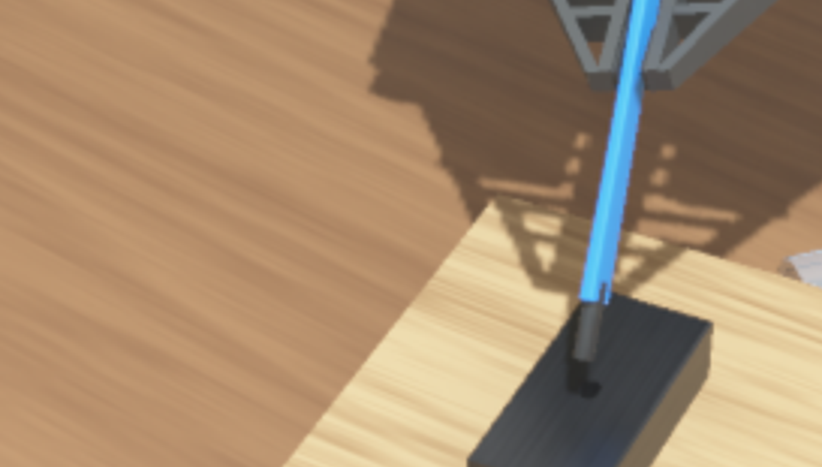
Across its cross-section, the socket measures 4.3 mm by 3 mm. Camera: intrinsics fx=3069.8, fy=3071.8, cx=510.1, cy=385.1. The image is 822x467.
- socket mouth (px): (589, 389)
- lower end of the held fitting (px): (583, 360)
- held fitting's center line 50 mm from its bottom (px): (643, 17)
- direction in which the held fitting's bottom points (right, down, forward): [-0.17, 0.98, 0.02]
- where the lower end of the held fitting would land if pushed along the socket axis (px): (581, 398)
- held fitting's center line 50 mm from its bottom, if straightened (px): (598, 70)
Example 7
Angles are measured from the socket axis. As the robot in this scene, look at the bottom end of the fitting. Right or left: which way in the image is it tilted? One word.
left
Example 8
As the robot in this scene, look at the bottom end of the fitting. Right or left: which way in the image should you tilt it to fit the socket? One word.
right
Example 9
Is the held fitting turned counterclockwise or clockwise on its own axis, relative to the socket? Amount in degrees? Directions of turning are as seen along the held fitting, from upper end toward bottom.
Unclear from this view: probably between 44.0° clockwise and 1.0° clockwise. I'd look again from closer, or from another side.
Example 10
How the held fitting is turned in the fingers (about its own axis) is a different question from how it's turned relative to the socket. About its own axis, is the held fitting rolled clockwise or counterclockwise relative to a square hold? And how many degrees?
Hard to tell from this view: probably between 35.0° clockwise and 8.0° counterclockwise. I'd look again from closer, or from another side.
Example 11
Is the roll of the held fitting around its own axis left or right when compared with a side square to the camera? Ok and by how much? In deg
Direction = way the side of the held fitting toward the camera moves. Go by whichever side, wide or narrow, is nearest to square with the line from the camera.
Hard to tell from this view: somewhere between 62.0° left and 19.0° left. I'd look again from closer, or from another side.
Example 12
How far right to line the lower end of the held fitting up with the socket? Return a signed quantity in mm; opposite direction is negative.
1
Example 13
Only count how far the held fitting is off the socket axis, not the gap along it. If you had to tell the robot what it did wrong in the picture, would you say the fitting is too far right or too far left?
I'd say it's too far left.
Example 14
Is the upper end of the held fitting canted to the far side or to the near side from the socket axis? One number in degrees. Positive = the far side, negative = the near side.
38.8
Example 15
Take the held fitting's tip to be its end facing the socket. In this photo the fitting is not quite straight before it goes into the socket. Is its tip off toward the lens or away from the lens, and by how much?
Toward the lens, 38.8°
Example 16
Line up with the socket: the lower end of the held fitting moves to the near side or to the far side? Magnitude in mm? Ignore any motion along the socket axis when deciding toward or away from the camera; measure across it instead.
far side, 2 mm
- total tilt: 39.3°
